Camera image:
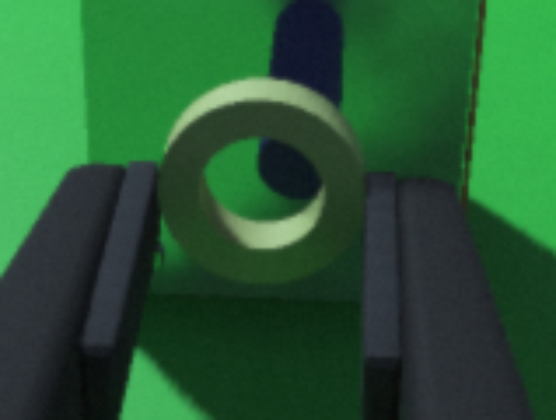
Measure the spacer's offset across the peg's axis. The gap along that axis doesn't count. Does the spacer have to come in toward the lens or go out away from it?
out
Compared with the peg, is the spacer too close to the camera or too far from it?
Too close
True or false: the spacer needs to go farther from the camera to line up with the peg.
True
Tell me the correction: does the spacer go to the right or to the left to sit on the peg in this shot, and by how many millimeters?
To the right, 2.6 millimeters
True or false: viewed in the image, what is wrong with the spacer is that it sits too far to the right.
False
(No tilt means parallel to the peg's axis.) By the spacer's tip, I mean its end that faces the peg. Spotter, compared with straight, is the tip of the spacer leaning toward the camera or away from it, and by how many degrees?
Away from the camera, 5°
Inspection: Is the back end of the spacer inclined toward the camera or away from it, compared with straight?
The back end is inclined 5° toward the camera.
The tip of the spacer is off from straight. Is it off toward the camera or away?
away
